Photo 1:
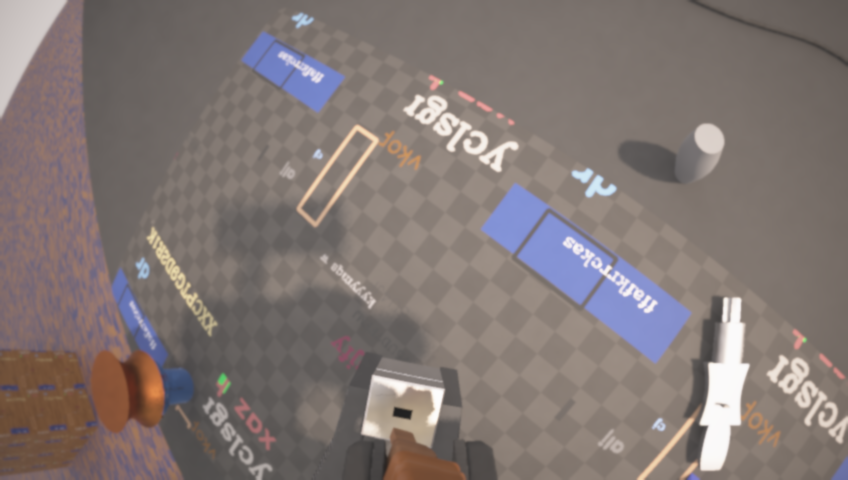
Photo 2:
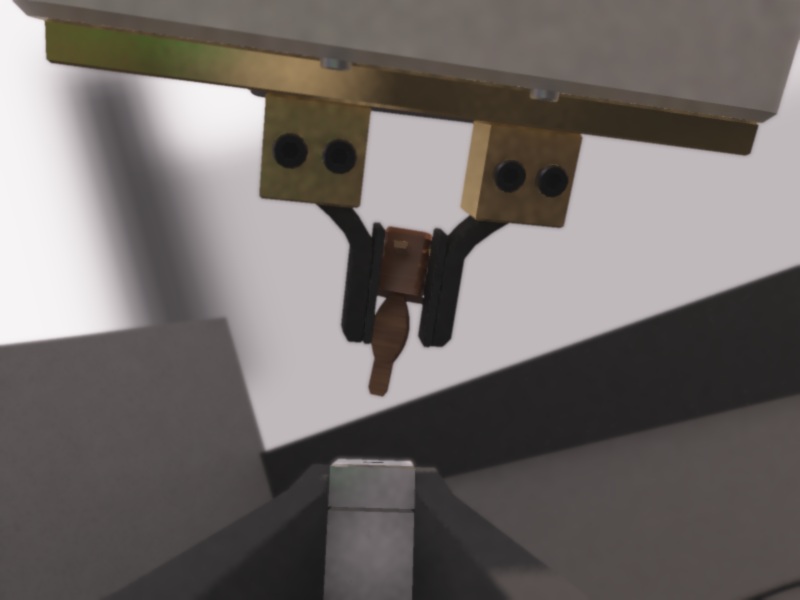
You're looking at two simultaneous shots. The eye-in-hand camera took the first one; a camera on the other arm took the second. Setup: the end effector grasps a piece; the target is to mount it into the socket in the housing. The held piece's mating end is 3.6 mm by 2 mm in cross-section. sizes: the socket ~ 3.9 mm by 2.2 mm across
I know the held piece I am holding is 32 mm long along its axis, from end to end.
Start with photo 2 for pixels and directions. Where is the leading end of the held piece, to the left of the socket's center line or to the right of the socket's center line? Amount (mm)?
0.1 mm right

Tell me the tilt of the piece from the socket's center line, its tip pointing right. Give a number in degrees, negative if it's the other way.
-10

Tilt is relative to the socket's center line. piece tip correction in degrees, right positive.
10

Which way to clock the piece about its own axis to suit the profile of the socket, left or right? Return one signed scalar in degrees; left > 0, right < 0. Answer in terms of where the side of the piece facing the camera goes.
-8

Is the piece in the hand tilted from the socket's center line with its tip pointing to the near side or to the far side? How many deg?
1 degree to the far side

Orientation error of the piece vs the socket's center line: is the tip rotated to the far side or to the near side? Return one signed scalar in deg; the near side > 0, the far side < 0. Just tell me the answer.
-1

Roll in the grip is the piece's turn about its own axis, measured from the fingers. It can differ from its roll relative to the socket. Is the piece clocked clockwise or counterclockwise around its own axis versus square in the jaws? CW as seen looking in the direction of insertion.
clockwise
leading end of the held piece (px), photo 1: [400, 432]
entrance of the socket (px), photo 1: [402, 413]
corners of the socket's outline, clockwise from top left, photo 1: [394, 406], [412, 410], [410, 420], [392, 416]
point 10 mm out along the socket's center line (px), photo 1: [400, 428]
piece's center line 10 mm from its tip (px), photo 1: [408, 456]
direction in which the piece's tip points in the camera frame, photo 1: [-0.18, 0.06, 0.98]
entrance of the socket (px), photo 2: [373, 462]
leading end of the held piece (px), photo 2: [376, 395]
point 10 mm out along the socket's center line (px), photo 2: [375, 407]
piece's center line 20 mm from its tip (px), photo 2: [398, 293]
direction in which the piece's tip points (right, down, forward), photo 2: [-0.21, 0.96, -0.17]
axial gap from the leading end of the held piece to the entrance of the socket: 12.2 mm
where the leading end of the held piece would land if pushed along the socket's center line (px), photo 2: [374, 462]
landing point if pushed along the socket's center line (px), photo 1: [402, 413]
